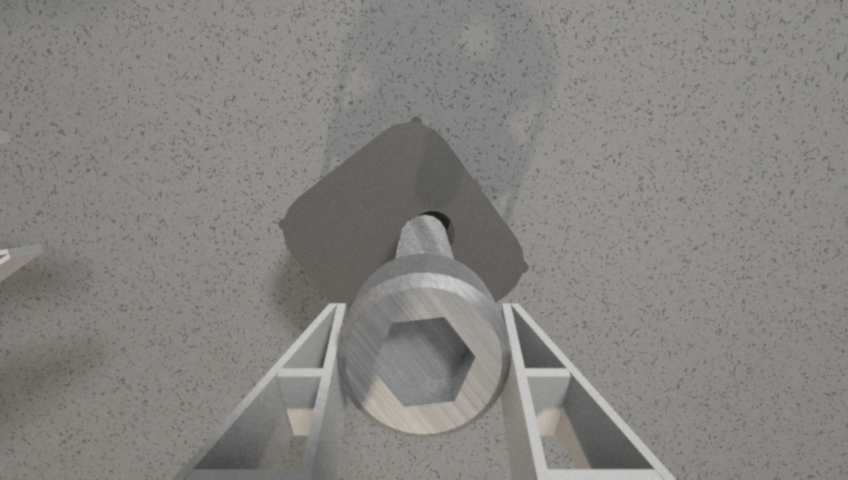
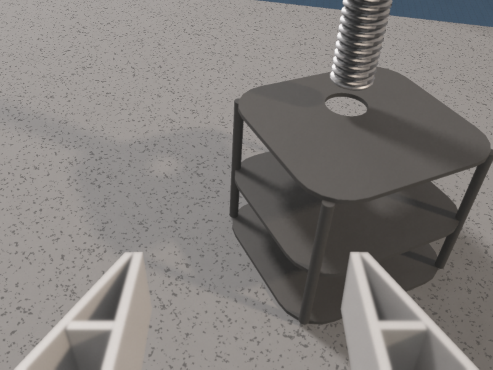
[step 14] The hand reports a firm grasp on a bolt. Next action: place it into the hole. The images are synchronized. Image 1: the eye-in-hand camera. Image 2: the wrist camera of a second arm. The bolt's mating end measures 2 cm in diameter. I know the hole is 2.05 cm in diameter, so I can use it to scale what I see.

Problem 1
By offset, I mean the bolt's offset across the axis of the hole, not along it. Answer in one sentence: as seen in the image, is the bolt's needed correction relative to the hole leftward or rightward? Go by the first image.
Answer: Its needed correction is rightward.
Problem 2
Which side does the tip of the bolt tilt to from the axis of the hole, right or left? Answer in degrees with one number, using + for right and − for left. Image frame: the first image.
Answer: 0
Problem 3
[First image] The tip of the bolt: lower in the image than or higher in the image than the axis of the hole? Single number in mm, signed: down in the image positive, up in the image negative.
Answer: 0
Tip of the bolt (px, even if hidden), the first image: (423,237)
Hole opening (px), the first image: (432,233)
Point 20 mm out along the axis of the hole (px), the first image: (433,240)
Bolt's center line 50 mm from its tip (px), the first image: (423,263)
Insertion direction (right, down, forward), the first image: [0.00, -0.17, 0.98]
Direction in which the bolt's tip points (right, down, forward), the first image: [0.00, -0.17, 0.98]
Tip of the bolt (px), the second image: (351,80)
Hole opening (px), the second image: (346,104)
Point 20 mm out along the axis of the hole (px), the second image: (354,65)
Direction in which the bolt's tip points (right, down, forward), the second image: [-0.05, 0.76, 0.65]
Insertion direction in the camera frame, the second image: [-0.05, 0.76, 0.65]
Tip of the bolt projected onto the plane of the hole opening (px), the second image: (345,108)
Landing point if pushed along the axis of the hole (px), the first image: (423,232)
